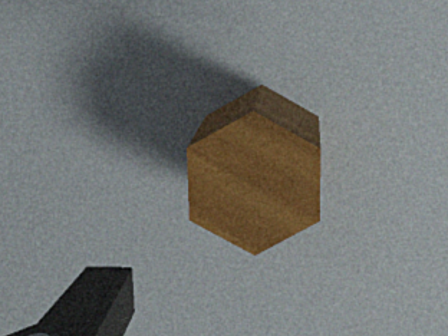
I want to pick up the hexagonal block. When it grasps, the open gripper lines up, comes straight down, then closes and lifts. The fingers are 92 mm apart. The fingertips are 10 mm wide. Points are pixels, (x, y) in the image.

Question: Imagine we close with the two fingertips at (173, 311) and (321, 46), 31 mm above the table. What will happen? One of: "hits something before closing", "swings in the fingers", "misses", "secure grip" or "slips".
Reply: secure grip
